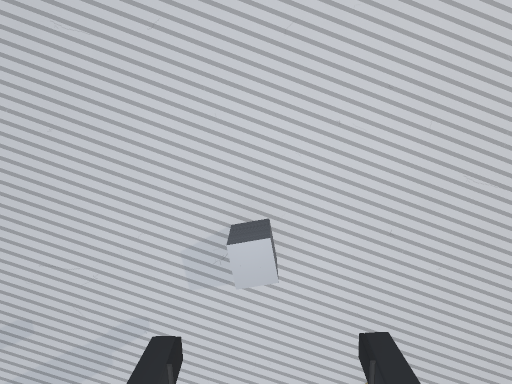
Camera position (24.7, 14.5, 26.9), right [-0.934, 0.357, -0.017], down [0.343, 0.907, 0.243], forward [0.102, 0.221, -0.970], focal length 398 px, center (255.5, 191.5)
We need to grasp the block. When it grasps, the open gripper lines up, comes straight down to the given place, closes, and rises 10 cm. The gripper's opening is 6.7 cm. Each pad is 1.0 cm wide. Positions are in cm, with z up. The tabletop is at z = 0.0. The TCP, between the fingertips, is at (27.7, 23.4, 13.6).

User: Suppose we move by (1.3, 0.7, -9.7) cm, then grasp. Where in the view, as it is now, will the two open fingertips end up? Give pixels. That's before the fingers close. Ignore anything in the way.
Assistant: (198, 267) and (305, 264)

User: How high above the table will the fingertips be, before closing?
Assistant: 4.0 cm

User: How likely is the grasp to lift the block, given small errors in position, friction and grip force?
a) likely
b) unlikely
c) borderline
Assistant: c

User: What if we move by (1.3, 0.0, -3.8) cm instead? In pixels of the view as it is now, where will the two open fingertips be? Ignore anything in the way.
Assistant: (172, 306) and (312, 303)

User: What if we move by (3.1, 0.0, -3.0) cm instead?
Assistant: (134, 327) and (278, 325)

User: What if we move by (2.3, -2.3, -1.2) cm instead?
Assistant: (114, 298) and (279, 295)
